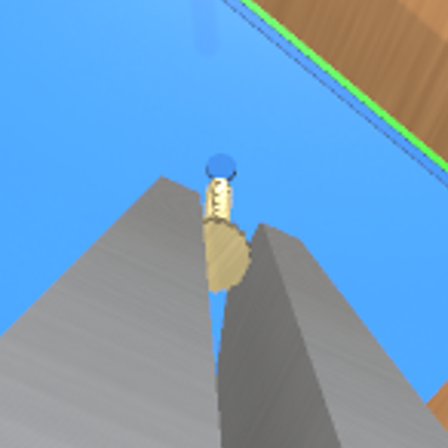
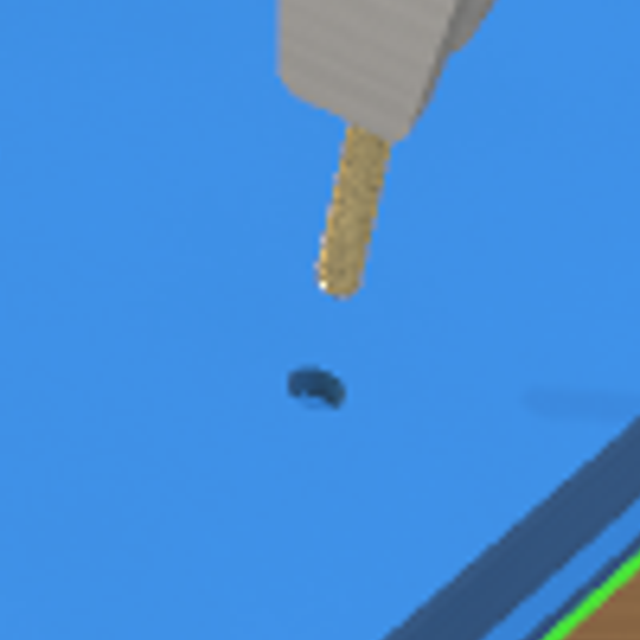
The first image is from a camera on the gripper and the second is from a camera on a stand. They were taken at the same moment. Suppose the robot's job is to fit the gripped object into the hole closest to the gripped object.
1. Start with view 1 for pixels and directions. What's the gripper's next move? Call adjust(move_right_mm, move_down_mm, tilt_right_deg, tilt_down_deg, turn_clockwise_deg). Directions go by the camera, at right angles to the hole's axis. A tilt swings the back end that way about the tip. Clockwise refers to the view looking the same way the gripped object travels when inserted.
adjust(0.1, -0.1, 0, 0, 0)
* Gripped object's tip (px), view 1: [219, 189]
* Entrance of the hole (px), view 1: [221, 168]
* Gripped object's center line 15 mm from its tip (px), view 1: [216, 224]
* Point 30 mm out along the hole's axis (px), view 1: [216, 235]
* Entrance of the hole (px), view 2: [316, 389]
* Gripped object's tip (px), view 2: [337, 283]
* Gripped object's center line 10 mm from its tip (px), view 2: [360, 175]
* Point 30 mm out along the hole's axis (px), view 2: [387, 67]
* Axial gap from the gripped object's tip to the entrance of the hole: 10.3 mm
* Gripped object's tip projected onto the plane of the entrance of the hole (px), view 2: [314, 388]
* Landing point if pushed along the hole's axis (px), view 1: [220, 169]
